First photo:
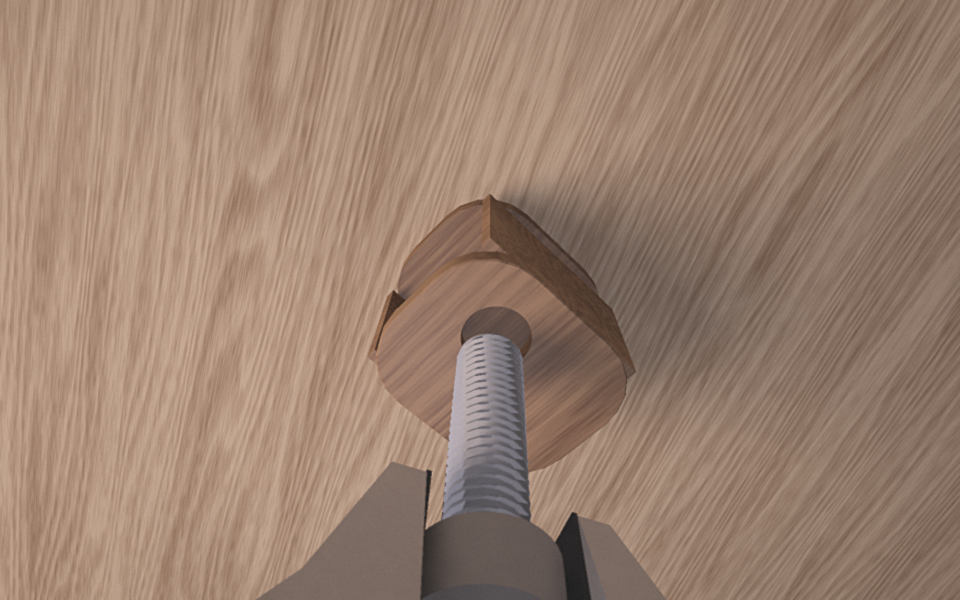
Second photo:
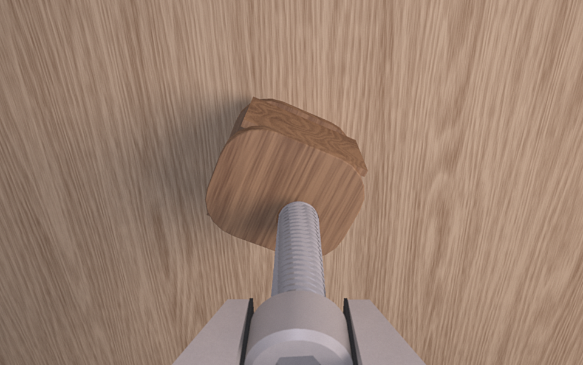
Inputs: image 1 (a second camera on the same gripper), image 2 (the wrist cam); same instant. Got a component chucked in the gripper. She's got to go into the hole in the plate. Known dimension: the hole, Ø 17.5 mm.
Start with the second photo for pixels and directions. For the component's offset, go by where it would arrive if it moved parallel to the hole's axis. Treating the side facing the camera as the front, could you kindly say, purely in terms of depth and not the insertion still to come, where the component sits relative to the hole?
In front of it
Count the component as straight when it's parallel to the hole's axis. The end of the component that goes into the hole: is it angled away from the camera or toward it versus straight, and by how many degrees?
Away from the camera, 3°
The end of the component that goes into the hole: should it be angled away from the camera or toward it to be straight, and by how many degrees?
Toward the camera, 3°
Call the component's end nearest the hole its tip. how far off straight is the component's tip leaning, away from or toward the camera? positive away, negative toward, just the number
+3°
